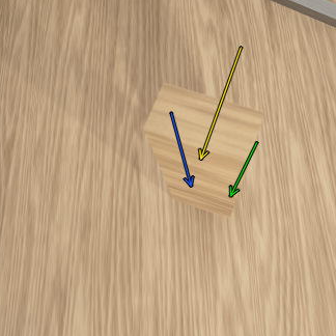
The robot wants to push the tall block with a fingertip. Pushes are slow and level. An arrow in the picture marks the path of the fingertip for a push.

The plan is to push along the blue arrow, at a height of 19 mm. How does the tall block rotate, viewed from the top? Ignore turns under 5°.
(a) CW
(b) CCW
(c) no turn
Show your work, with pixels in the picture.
The push goes from (171, 112) to (191, 185).
In the picture, it goes mostly down.
The center of mass is at (205, 168). Projected to the push's height, it's at (206, 187).
The push's line passes left of the center of mass.
Pushing down, left of the center of mass, turns it counterclockwise.
Answer: b
